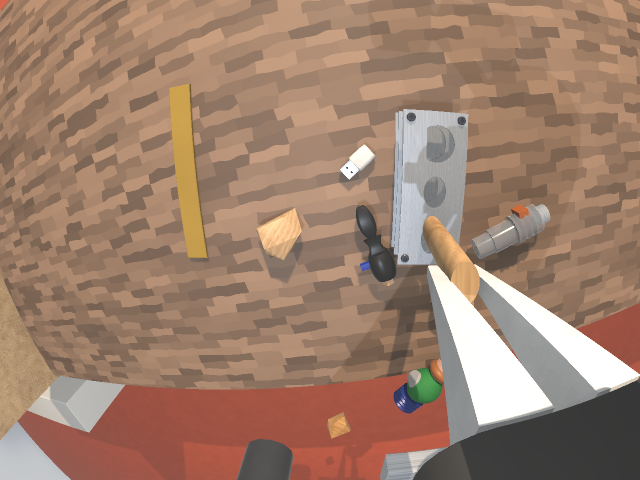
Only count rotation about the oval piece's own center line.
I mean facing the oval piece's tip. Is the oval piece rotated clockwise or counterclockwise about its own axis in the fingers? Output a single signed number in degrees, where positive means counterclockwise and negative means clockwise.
-9

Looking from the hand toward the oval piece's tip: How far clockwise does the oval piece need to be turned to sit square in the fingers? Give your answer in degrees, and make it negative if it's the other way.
9

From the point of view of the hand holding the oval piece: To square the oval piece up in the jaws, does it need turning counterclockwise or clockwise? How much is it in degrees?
Clockwise, 9 degrees
